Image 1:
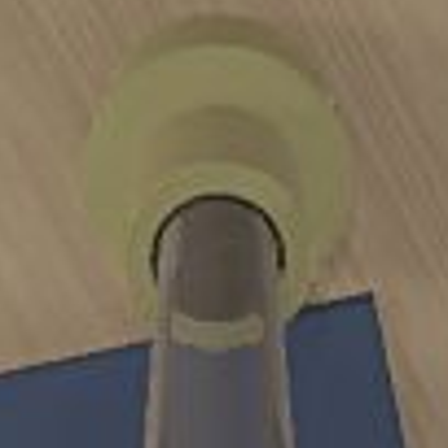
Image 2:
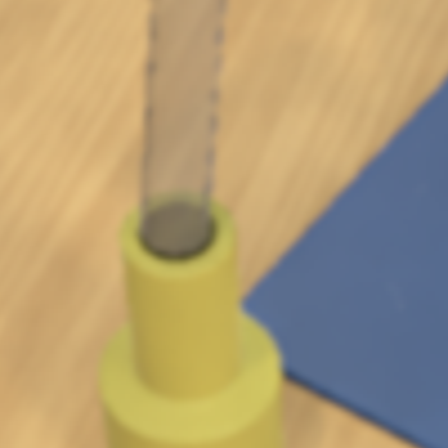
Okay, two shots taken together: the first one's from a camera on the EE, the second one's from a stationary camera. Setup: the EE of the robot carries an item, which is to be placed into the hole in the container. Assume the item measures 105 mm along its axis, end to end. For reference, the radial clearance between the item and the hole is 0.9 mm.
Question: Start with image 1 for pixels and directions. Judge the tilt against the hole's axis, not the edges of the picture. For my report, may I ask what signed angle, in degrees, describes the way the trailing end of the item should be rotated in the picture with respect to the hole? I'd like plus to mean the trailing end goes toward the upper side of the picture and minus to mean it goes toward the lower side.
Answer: +8°
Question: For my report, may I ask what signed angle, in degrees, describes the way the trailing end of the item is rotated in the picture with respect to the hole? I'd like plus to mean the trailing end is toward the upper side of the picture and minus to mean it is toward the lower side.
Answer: -8°
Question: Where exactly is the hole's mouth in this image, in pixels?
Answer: [217, 258]
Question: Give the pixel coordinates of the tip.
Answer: [217, 253]
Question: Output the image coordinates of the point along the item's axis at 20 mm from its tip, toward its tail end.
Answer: [218, 345]
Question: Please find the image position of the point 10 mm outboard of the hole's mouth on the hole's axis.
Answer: [218, 287]
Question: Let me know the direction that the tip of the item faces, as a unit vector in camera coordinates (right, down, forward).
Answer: [-0.01, -0.47, 0.88]
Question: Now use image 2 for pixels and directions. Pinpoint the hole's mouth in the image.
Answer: [177, 231]
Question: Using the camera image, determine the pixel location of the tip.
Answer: [173, 230]
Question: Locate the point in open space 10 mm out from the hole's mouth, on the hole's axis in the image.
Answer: [173, 187]
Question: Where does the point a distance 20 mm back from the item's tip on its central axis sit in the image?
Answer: [179, 131]
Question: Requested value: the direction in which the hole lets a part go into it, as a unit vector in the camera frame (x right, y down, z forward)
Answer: [0.00, 0.63, 0.78]
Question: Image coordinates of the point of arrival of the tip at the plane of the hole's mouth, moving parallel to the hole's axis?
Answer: [174, 234]
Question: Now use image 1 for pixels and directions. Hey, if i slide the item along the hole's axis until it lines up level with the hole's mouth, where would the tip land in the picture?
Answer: [217, 251]
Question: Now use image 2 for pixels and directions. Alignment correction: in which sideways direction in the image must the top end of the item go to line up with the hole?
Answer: Left
